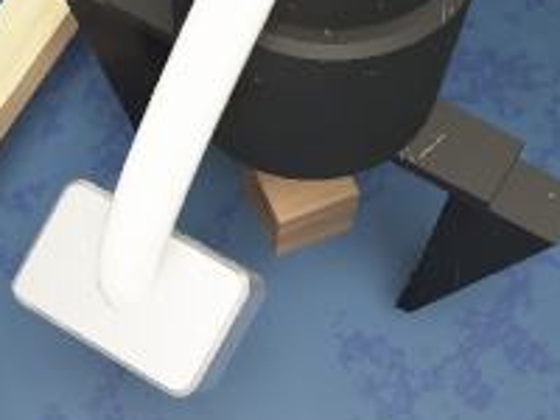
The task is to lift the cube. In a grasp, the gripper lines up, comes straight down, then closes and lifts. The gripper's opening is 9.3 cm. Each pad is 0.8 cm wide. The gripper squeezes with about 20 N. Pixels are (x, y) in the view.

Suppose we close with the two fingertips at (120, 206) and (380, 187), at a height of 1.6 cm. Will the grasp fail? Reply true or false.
false
